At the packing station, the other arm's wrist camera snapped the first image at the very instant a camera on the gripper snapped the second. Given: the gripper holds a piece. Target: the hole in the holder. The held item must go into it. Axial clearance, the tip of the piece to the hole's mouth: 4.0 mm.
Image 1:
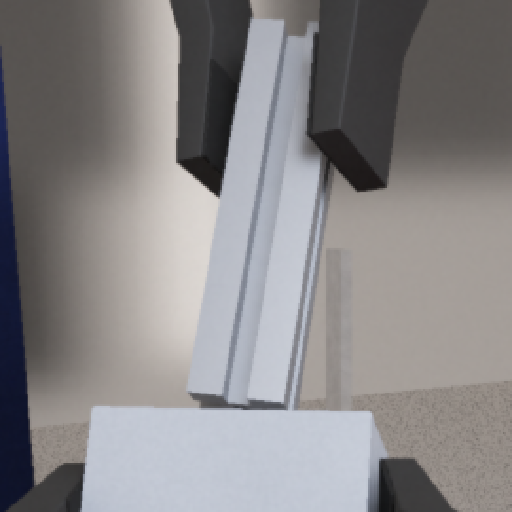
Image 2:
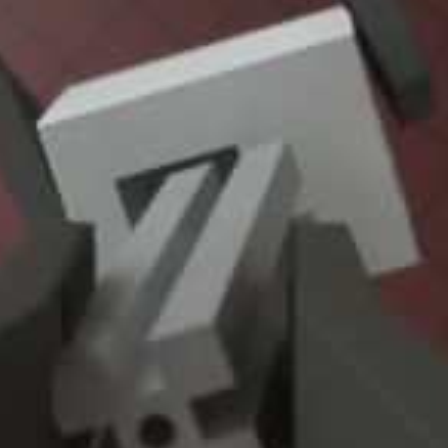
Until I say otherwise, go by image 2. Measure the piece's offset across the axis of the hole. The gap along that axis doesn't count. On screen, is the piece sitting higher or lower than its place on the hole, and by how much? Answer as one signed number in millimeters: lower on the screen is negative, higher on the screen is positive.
+2.1 mm
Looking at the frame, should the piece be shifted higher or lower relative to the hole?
Lower
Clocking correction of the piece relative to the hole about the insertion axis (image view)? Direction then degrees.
CW 3 deg
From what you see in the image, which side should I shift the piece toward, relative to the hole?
The left
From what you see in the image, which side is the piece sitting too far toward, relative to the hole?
The right
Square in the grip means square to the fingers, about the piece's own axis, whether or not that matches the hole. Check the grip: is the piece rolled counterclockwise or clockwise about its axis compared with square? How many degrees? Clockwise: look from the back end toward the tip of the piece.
counterclockwise, 20°
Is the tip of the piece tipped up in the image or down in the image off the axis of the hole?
up
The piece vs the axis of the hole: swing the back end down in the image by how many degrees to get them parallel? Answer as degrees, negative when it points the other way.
-2
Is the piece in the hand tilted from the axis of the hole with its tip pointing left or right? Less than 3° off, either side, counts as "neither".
right
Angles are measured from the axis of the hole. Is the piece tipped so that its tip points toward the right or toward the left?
Its tip points toward the right.
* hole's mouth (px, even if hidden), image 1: [286, 435]
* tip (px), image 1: [242, 408]
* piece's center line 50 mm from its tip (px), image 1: [290, 119]
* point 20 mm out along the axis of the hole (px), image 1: [294, 312]
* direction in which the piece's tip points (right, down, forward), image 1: [-0.15, 0.97, -0.19]
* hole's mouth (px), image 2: [194, 222]
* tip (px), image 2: [249, 214]
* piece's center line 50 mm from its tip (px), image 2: [183, 370]
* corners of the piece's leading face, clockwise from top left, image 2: [169, 175], [287, 137], [329, 253], [212, 289]
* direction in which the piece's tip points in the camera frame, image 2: [0.13, -0.25, 0.96]
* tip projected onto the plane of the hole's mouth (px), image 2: [250, 206]
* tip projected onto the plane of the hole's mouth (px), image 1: [241, 434]
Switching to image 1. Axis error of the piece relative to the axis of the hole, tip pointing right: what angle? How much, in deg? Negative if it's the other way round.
-5
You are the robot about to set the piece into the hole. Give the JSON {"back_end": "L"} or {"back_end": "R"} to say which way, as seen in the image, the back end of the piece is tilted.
{"back_end": "R"}
